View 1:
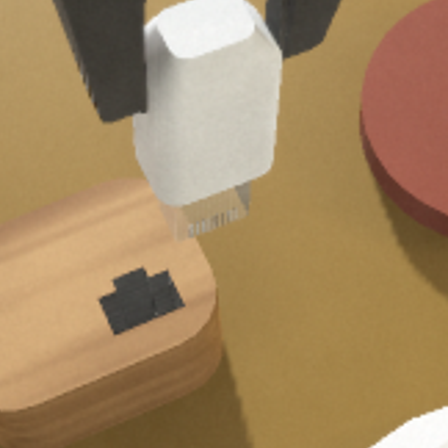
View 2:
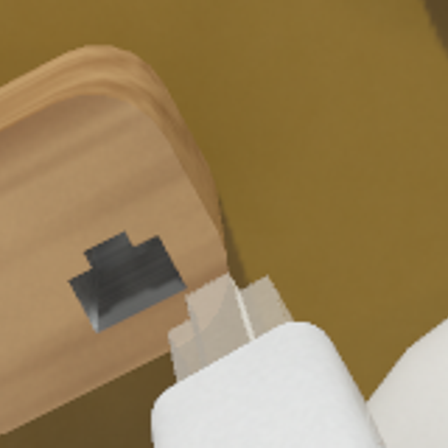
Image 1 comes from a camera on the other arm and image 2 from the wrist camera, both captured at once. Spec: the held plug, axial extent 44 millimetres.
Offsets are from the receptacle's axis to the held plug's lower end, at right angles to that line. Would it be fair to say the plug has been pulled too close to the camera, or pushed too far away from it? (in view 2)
pulled
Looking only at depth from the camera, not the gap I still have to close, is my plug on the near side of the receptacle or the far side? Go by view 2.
It's on the near side.
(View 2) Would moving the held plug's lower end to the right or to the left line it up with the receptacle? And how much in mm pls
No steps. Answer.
11.3 mm left
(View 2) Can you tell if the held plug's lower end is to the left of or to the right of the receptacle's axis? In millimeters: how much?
11.3 mm right
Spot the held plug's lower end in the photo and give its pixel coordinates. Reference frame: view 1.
[203, 212]
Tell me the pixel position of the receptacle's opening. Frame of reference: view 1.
[141, 302]
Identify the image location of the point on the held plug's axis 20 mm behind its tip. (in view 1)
[204, 136]
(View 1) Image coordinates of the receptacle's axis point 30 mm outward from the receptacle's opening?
[118, 211]
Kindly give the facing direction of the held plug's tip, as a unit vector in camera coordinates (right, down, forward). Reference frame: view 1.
[-0.03, 0.40, 0.91]
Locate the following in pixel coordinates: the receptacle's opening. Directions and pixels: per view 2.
[127, 284]
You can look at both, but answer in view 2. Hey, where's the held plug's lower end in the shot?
[233, 330]
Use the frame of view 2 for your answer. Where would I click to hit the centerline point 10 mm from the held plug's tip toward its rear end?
[249, 384]
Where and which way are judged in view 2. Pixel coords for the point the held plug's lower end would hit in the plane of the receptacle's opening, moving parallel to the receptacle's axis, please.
[219, 239]
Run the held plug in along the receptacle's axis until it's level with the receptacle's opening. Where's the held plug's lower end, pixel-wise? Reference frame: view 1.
[212, 274]
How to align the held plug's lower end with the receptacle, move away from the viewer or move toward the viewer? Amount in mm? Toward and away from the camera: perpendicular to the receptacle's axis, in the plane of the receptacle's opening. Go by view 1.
2.6 mm toward
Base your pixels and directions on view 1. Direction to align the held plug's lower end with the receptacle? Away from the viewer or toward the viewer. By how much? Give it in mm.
2.6 mm toward
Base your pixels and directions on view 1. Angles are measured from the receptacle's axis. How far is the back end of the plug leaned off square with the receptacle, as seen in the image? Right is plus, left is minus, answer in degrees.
4°
